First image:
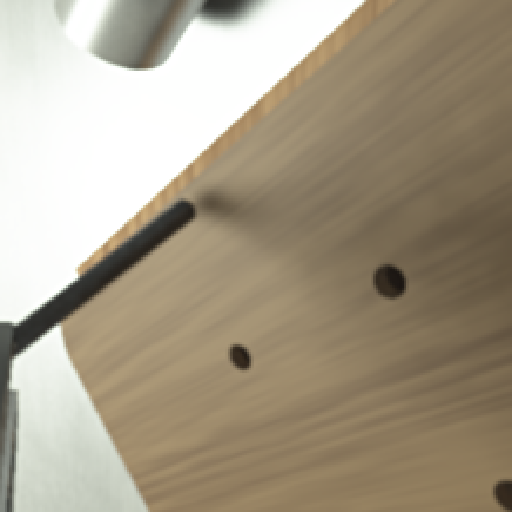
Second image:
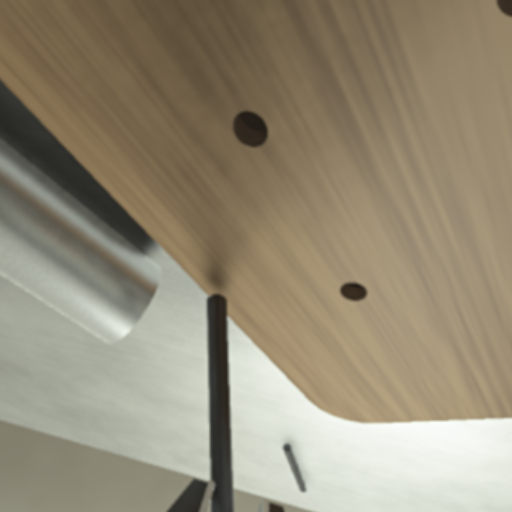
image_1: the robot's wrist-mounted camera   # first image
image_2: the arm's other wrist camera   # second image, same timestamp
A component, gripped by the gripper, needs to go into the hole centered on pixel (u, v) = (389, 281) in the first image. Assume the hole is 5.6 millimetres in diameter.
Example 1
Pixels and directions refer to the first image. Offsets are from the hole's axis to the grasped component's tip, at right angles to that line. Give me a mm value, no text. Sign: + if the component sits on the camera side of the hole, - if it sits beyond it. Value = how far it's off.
-31.1
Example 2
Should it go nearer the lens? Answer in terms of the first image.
Yes
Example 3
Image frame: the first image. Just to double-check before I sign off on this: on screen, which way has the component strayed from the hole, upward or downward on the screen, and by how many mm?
Upward, 25.2 mm
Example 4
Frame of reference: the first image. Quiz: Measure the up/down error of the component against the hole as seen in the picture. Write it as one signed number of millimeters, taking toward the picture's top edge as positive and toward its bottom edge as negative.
+25.2 mm
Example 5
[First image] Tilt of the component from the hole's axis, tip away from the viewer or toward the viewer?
Toward
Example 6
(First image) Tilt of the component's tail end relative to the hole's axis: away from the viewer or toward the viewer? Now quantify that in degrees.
Away, 13°
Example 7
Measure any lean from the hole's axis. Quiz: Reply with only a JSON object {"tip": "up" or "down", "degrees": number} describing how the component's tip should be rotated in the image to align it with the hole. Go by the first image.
{"tip": "down", "degrees": 14}
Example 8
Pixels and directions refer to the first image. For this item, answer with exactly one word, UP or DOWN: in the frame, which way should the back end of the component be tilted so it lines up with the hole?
UP
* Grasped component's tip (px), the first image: [189, 207]
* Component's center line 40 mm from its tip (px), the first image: [27, 332]
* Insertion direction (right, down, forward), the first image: [0.76, -0.35, 0.55]
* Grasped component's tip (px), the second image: [216, 297]
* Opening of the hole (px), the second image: [250, 129]
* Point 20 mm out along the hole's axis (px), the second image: [211, 228]
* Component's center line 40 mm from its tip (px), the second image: [221, 469]
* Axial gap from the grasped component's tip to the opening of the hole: 2.1 mm
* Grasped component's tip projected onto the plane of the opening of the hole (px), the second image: [219, 289]
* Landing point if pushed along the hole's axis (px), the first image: [197, 204]
